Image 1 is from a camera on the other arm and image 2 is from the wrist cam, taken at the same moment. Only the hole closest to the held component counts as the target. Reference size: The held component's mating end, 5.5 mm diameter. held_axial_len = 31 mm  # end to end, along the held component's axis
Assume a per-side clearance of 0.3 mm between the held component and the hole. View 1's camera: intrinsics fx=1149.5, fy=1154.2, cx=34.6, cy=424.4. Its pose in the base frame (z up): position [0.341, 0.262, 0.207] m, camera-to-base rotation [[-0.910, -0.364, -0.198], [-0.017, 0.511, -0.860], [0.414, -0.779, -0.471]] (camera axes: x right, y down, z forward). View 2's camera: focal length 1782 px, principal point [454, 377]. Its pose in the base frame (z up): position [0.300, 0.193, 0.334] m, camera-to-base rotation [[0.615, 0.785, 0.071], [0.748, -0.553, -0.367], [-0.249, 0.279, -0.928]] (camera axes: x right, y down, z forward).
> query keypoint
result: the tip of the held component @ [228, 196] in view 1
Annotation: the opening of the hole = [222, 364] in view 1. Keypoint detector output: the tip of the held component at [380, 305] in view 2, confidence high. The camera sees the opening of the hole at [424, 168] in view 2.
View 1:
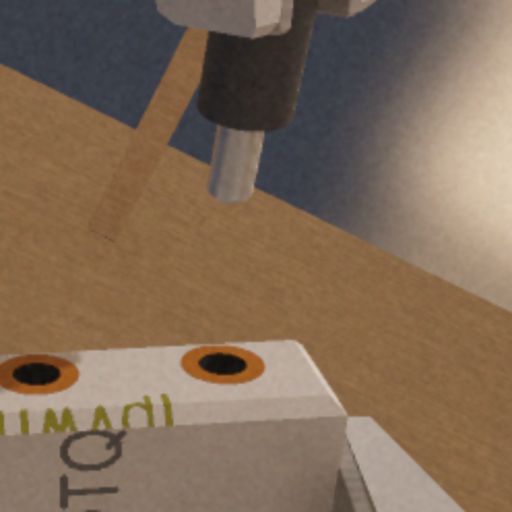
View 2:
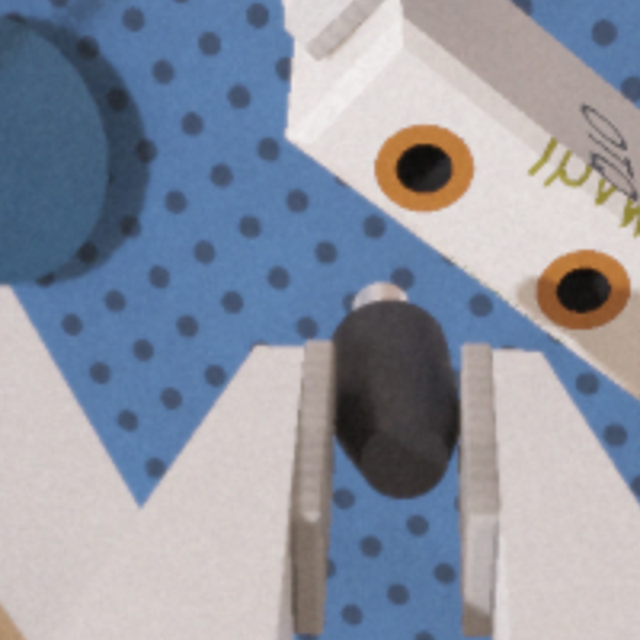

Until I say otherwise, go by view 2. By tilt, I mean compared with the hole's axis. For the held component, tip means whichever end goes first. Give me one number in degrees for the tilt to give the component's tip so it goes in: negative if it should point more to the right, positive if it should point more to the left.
-4°

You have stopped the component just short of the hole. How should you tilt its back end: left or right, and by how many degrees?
Left, 4°

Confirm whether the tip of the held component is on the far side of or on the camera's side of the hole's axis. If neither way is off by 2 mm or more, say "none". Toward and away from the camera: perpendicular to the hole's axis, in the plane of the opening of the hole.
Far side

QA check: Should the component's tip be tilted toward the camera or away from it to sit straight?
The tip should be tilted 9° toward the camera.

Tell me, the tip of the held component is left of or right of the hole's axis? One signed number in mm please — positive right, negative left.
-4.7

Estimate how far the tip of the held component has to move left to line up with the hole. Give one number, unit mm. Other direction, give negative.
-4.7

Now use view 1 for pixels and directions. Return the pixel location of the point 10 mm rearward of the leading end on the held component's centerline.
[242, 118]

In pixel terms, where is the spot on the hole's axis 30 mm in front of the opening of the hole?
[242, 124]

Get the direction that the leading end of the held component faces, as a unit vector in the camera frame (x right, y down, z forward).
[-0.06, 0.77, 0.64]

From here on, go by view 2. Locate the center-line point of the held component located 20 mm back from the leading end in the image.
[395, 399]

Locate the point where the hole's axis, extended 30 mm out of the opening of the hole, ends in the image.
[430, 329]

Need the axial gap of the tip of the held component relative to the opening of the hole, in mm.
19.5

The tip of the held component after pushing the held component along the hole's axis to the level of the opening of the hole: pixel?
[380, 204]

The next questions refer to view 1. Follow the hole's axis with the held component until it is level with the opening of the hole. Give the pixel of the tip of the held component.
[216, 341]

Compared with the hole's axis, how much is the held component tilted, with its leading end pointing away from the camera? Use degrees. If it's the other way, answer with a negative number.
8

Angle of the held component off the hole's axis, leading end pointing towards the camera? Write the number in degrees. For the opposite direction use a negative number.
-8
